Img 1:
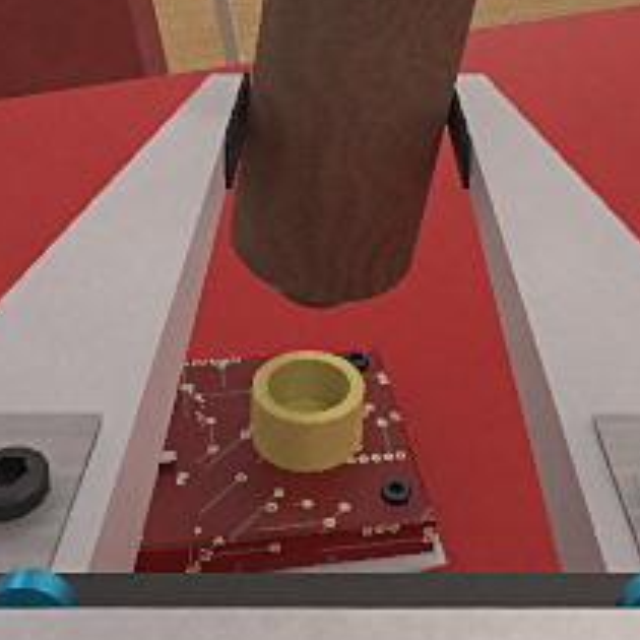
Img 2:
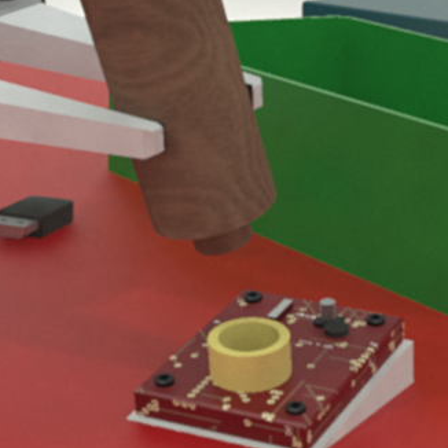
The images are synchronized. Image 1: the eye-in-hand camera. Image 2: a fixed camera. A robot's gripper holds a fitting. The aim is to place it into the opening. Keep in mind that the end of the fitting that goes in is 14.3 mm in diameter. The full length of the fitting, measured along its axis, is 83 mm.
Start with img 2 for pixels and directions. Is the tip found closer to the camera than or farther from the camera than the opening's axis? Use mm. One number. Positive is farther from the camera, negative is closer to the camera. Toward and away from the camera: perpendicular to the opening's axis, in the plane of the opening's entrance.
+3.0
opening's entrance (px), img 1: (308, 385)
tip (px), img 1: (313, 279)
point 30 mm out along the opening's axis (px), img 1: (313, 232)

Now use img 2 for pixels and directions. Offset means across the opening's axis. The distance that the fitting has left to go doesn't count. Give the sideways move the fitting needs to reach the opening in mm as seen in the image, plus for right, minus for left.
+4.4 mm
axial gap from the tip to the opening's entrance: 24.3 mm

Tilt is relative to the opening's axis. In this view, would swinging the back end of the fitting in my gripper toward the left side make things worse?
Yes
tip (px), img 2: (224, 241)
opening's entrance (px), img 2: (248, 336)
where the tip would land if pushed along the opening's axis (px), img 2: (230, 332)
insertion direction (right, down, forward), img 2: [0.02, 0.87, 0.49]
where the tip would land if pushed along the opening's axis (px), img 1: (309, 404)
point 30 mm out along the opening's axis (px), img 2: (241, 223)

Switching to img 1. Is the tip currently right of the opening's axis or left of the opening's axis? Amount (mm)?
0.4 mm right
